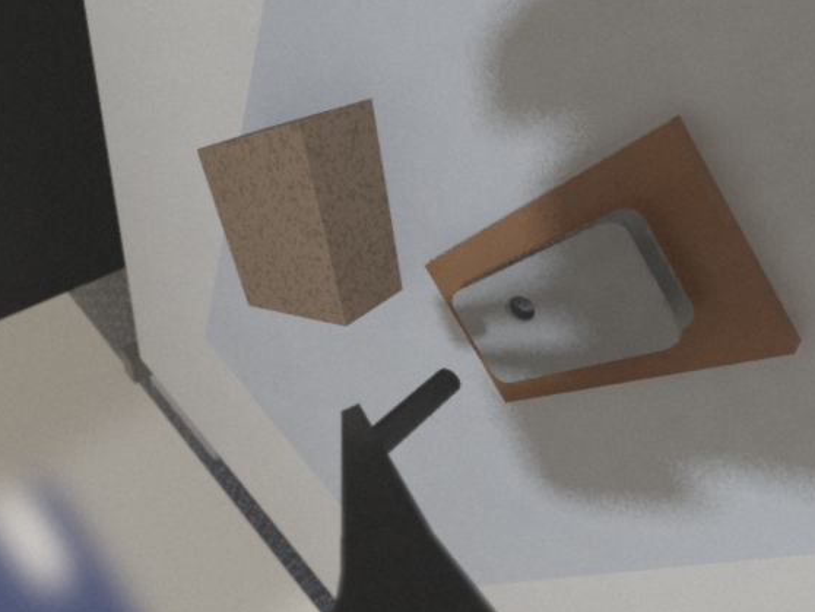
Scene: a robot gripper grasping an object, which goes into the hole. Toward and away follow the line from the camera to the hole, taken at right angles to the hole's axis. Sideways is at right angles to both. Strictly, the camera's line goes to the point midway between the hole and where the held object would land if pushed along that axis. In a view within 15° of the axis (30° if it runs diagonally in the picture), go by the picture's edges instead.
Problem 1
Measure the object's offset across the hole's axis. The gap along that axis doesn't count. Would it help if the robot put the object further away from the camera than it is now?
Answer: Yes

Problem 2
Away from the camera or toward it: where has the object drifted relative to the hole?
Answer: Toward it

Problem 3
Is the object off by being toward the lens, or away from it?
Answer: Toward the lens, 2 mm.

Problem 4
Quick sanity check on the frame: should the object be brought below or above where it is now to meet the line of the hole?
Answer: Above
